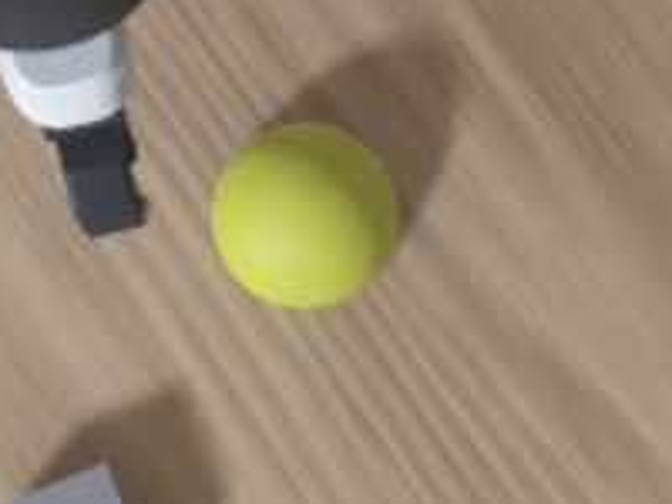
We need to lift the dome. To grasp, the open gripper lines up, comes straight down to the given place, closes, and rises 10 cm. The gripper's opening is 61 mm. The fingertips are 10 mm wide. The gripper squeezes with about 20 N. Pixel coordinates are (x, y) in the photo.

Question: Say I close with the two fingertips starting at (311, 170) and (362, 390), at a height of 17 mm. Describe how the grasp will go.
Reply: A finger hits the dome on the way in.
